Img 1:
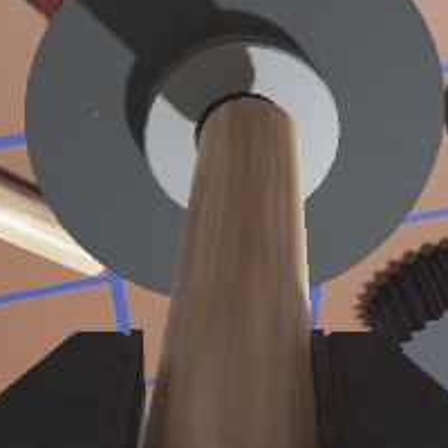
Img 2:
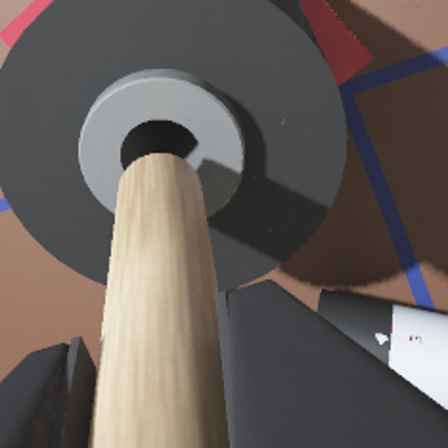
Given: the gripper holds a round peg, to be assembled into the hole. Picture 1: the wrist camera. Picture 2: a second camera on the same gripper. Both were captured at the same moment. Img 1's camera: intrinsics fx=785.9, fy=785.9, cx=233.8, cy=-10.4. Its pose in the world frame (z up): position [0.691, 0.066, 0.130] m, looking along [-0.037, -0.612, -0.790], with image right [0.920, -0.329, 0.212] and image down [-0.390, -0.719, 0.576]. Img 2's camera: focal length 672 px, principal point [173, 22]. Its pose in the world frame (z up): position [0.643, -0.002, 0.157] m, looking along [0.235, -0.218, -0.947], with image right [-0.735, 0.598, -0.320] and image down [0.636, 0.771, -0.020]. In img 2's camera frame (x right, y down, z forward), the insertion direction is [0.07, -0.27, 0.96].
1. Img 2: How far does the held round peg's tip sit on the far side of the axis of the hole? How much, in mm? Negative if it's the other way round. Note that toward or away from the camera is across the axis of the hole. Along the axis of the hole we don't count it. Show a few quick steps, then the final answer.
Img 2: leading end at [160, 192], hole at [161, 157]
Img 1: leading end at [249, 142], hole at [242, 137]
Let g be the gap along the axis, d the offset away from img 2's camera, and s the offset to the right in img 2
s ≈ 0.8 mm
In img 2 it looks 4.8 mm out along the axis: 0.47 g + 0.89 d - 0.01 s = 4.8
In img 1 it looks 0.8 mm out along the axis: 0.44 g - 0.7 d - 0.57 s = 0.8
Solving: g = 6.2 mm, d = 2.1 mm
So: +2.1

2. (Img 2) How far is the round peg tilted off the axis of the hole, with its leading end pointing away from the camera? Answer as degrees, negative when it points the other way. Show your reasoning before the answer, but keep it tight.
If it were straight, the round peg would be seen about 31° from end-on
It's seen about 25° from end-on
Its back end leans 31 - 25 = 6° nearer to the camera, so its leading end points further from the camera
So: +6

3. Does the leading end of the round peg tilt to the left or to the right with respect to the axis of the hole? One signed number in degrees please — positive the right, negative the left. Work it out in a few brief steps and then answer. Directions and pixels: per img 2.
Leading end at [160, 192]
30 mm back along its center line: [163, 327]
If it were straight, that would be at [133, 348]
The difference has a component of 25.4 px to the right
At about 10.13 px/mm, that's 25.4 / 10.13 = 2.5 mm
Its back end leans asin(2.5 / 30) = 5° that way, so its leading end points to the left
So: -5
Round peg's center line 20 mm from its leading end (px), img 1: [243, 245]
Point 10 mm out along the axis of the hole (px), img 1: [249, 175]
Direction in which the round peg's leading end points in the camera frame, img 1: [0.05, -0.30, 0.95]
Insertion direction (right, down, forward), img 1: [-0.07, -0.26, 0.96]
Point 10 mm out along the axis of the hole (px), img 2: [154, 191]
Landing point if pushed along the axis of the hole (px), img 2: [163, 170]
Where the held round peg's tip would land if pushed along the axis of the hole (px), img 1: [245, 120]
